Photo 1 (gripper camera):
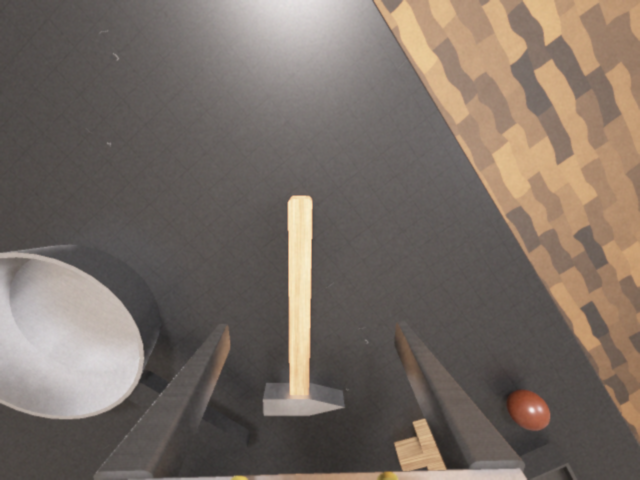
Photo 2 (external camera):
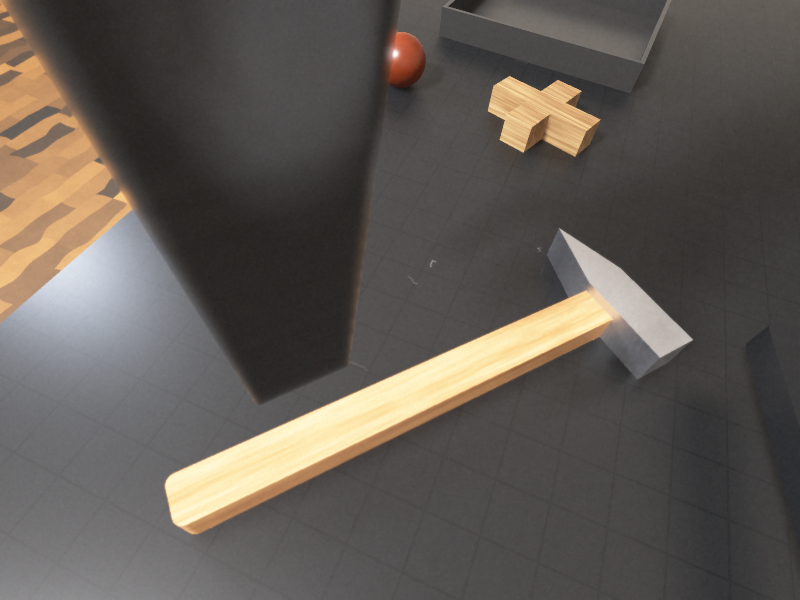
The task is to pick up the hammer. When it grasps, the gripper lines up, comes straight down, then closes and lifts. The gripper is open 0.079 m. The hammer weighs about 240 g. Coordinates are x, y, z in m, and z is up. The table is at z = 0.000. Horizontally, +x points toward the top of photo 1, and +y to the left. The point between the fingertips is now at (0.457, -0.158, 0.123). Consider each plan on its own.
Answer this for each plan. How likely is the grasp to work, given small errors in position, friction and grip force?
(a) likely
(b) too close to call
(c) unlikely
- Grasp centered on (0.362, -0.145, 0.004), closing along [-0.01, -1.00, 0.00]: a
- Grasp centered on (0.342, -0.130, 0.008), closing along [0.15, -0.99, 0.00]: a
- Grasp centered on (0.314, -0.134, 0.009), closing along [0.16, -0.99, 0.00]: a
